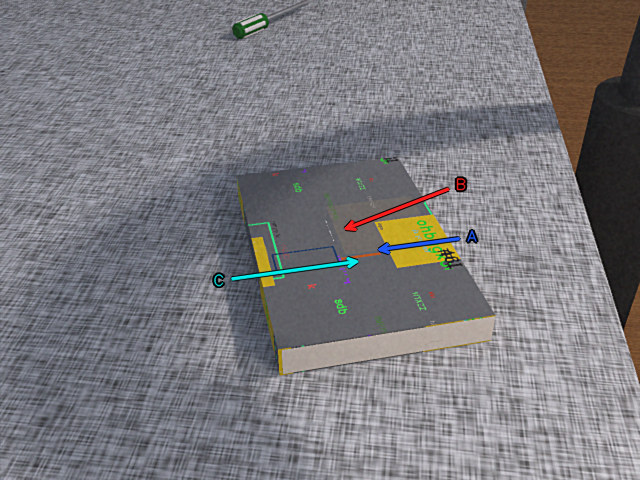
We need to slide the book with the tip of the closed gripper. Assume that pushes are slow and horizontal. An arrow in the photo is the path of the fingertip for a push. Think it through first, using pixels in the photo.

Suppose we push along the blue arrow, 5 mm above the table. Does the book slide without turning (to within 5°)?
Center of mass: (348, 248)
Path: (458, 238) to (380, 249)
Looking along the push, its line passes 1 mm right of the center of mass.
That leaves almost no lever to turn it.
Answer: Yes
